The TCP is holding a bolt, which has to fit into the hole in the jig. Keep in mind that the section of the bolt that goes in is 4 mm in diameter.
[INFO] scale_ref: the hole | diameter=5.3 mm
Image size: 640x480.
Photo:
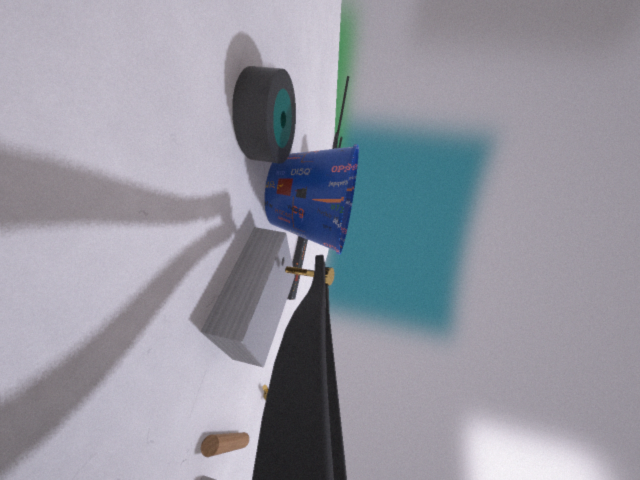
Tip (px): (286, 269)
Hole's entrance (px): (283, 261)
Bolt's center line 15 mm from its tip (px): (309, 273)
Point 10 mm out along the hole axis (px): (299, 264)
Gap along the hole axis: 0.004 m

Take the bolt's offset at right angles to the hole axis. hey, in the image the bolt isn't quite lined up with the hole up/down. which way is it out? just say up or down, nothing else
down

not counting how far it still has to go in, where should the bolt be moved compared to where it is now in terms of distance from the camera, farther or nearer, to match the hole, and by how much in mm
farther, 4 mm

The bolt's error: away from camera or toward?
Toward the camera.

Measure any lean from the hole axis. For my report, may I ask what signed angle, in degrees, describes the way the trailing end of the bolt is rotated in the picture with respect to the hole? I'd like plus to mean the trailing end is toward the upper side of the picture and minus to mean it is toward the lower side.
+2°

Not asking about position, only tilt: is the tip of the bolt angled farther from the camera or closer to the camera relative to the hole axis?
Farther

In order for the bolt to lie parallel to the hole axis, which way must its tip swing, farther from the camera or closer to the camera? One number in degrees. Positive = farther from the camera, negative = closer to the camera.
-17
